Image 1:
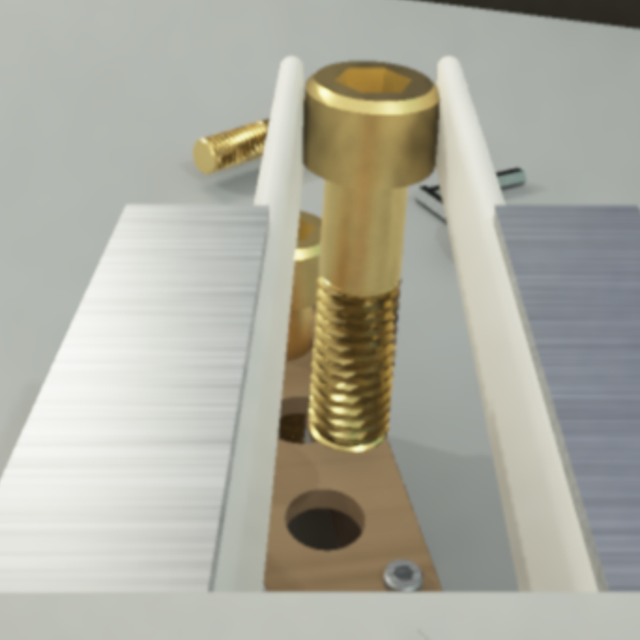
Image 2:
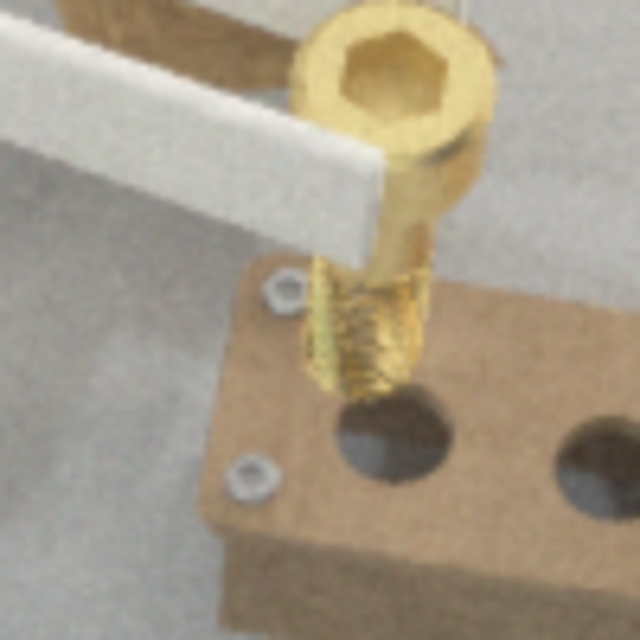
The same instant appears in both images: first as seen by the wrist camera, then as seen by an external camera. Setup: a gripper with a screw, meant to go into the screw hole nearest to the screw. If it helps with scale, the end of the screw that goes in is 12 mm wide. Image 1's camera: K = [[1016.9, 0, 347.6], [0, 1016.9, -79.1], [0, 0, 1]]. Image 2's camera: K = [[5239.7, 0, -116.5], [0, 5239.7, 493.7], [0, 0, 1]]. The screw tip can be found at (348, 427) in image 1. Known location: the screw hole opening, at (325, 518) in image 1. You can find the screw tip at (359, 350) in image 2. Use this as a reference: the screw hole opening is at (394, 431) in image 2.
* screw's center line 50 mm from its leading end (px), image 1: (372, 100)
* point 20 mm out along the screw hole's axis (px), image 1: (333, 401)
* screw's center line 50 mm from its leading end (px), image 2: (391, 94)
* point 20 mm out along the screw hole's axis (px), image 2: (407, 340)
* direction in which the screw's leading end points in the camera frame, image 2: [0.02, 0.44, 0.90]
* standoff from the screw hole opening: 0.019 m
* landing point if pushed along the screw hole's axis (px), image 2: (348, 436)
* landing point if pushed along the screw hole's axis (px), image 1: (340, 540)

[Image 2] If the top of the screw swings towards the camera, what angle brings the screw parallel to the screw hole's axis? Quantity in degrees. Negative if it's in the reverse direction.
0

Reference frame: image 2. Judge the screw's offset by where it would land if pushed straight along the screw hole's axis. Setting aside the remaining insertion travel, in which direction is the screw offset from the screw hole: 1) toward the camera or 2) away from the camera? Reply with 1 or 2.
1

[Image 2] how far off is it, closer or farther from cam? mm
closer, 1 mm
